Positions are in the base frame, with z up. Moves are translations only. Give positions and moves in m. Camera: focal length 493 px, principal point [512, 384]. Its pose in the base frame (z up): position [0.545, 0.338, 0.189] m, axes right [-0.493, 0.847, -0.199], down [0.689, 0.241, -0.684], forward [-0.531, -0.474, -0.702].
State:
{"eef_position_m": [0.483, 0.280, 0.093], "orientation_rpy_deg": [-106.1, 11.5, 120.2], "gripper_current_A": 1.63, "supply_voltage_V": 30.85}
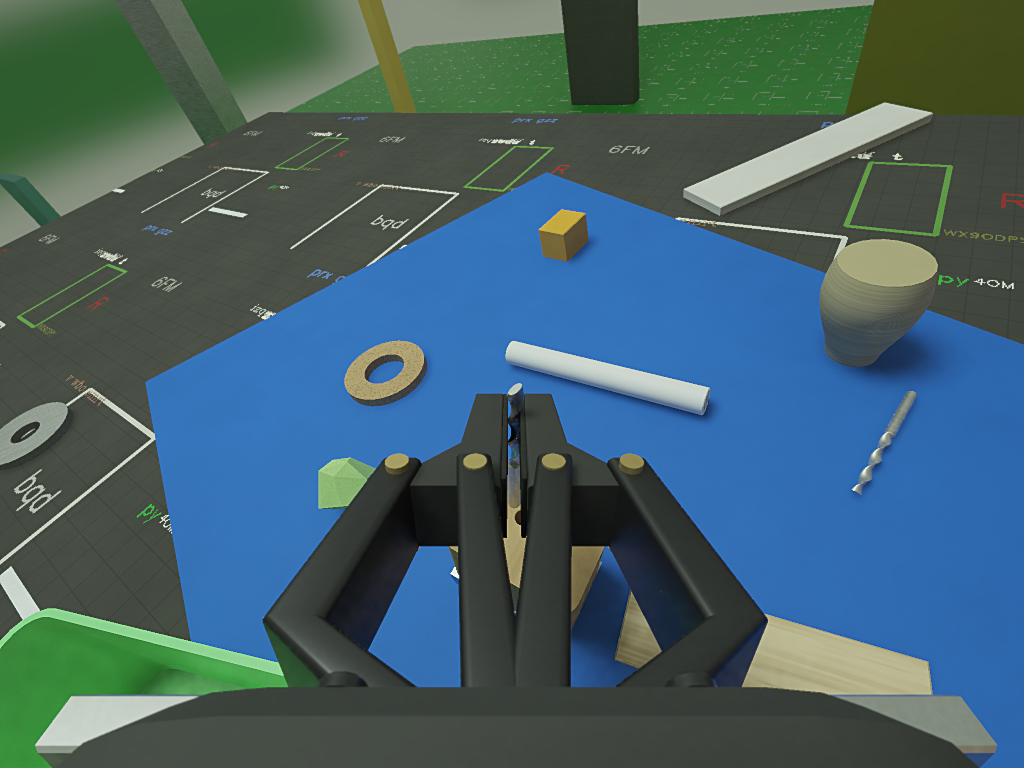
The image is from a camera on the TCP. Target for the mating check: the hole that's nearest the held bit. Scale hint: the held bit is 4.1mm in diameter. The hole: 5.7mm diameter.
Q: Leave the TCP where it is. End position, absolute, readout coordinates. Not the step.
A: [0.483, 0.280, 0.093]

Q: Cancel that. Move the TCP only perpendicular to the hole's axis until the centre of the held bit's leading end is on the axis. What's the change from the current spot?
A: [-0.002, 0.002, 0.000]
